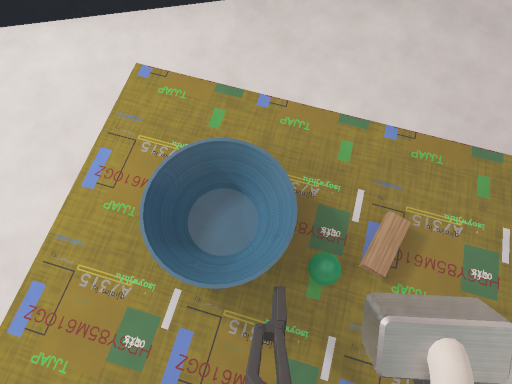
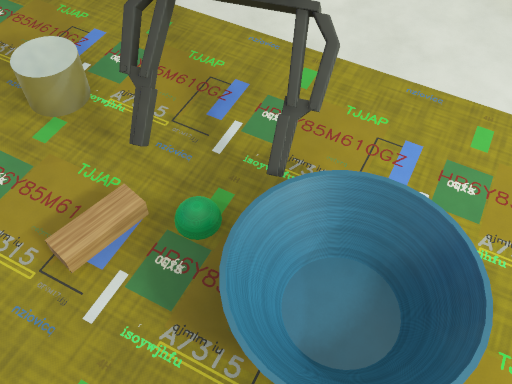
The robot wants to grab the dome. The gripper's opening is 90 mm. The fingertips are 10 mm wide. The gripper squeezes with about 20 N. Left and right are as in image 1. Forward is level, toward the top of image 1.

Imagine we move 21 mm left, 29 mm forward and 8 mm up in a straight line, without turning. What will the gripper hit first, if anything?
The bowl
